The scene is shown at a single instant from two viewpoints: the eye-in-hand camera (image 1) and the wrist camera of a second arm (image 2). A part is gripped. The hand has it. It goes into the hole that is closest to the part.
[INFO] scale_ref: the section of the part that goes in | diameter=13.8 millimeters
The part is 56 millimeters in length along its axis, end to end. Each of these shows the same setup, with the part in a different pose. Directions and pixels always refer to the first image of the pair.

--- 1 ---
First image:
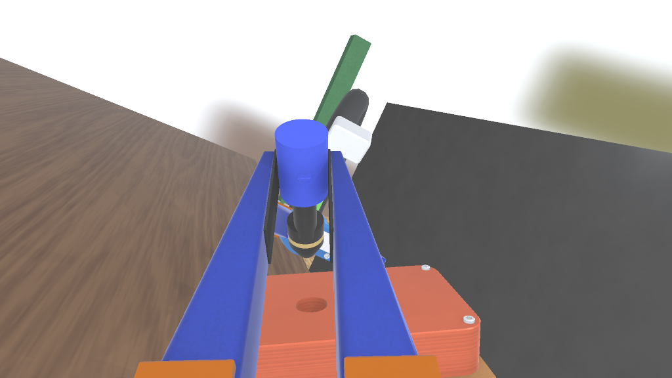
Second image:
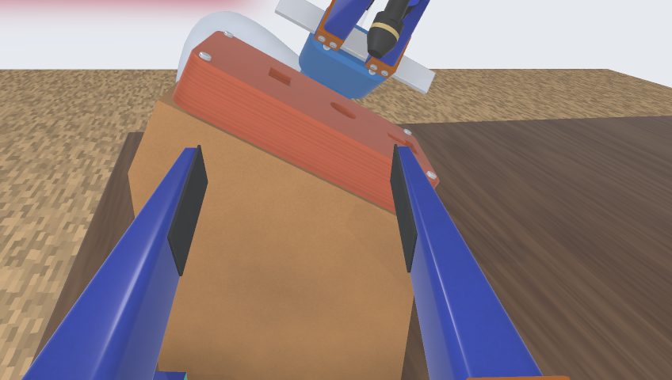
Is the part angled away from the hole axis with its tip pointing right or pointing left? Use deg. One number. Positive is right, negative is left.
0
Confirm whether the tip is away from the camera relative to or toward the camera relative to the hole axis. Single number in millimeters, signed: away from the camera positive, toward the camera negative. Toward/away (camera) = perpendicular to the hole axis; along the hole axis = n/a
-8.9
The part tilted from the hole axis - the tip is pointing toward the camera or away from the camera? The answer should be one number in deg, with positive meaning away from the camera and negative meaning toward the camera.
29
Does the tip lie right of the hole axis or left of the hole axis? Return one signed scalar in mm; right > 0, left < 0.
-1.0
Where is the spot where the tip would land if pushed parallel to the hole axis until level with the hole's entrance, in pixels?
(309, 314)

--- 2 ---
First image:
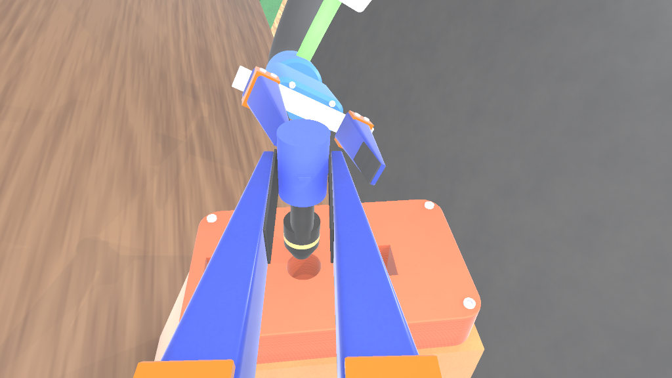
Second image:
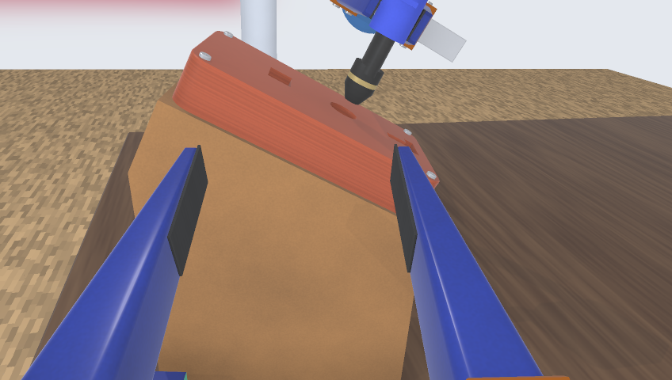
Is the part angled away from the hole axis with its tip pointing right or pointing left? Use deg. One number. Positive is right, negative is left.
-3
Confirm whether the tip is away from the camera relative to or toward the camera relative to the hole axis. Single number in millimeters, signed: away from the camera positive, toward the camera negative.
1.7
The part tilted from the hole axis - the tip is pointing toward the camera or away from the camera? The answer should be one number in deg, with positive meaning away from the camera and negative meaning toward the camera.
-1
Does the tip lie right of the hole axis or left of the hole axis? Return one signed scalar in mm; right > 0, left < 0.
-0.7
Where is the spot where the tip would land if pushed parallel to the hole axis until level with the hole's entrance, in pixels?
(302, 262)

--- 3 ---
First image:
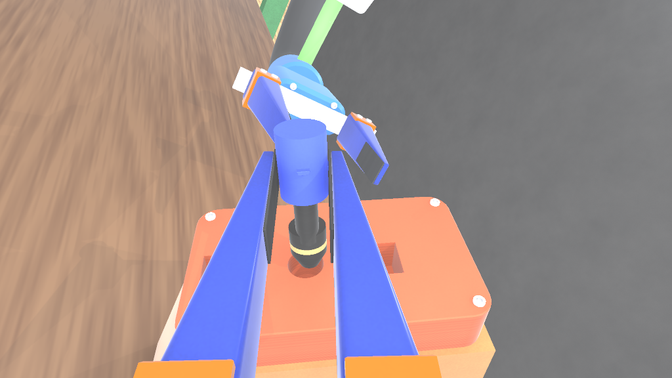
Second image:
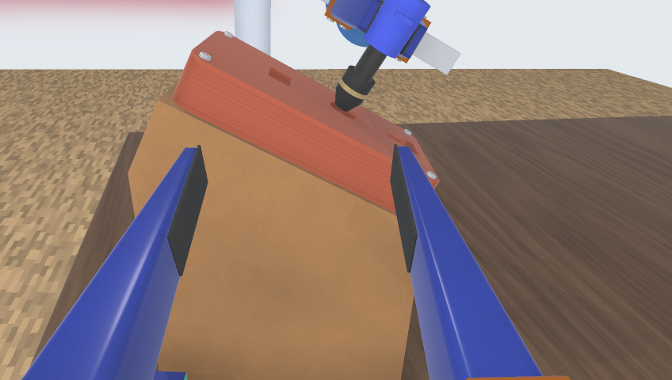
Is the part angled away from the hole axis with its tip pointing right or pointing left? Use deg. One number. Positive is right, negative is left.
1
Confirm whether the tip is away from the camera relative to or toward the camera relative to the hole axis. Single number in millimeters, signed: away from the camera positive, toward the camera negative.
-0.2
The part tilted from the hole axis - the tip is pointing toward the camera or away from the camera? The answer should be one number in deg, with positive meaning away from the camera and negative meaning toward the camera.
-7
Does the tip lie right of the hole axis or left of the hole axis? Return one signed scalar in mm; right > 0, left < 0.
1.6
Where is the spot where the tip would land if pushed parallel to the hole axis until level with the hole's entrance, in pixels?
(309, 263)

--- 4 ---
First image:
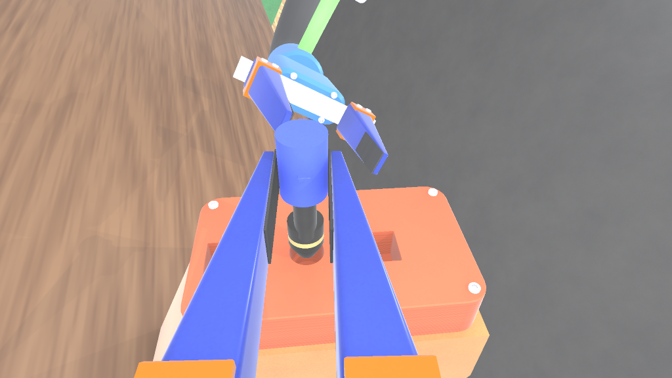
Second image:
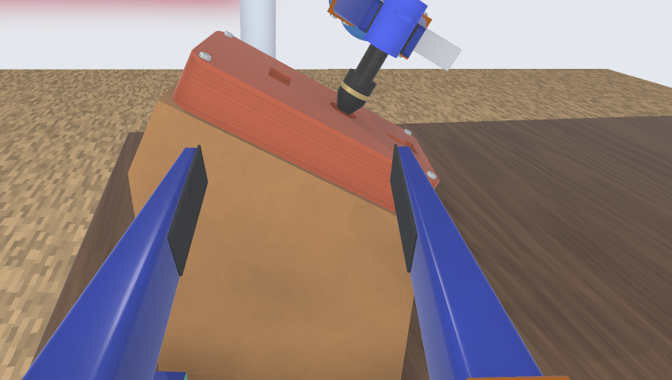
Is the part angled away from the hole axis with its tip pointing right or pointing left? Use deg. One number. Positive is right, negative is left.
0
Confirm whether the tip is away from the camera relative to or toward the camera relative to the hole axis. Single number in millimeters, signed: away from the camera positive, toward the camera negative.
0.0
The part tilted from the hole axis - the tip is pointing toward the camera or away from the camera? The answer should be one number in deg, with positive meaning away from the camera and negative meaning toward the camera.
0
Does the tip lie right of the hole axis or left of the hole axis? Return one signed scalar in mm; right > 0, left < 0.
0.0
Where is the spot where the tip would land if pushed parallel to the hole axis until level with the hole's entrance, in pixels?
(306, 251)

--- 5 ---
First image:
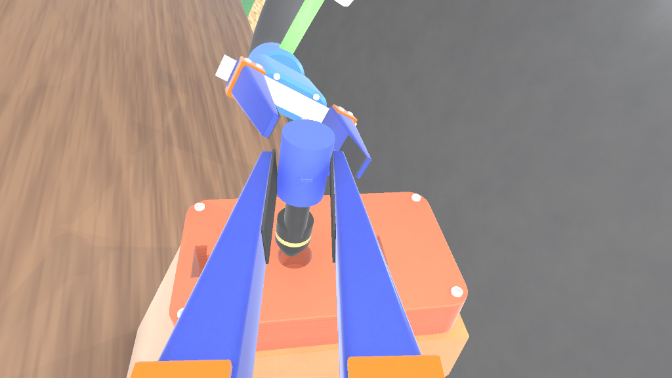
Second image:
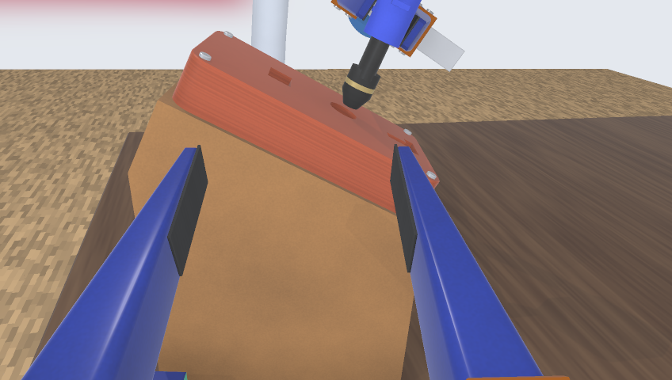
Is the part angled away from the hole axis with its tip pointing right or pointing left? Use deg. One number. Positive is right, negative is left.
-5
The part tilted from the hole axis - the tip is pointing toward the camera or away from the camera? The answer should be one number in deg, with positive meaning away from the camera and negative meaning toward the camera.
1
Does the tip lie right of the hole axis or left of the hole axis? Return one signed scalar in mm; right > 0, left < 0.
-1.6
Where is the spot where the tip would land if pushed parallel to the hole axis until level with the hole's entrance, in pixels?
(290, 254)

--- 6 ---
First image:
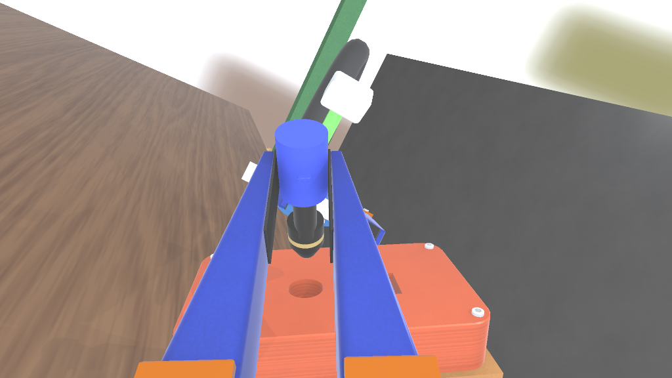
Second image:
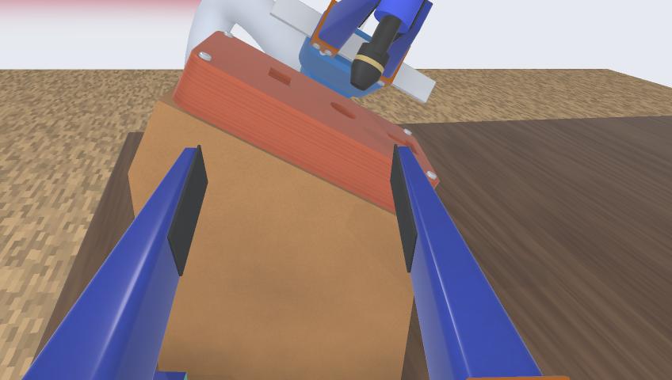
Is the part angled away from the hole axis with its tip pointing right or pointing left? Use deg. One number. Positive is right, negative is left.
1
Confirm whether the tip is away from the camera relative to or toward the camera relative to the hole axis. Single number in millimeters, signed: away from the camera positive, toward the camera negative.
5.4
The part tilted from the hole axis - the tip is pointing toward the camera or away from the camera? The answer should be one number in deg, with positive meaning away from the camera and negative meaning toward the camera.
22
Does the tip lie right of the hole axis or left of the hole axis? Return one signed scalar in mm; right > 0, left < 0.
0.8
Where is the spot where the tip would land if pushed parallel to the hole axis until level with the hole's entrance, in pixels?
(307, 281)
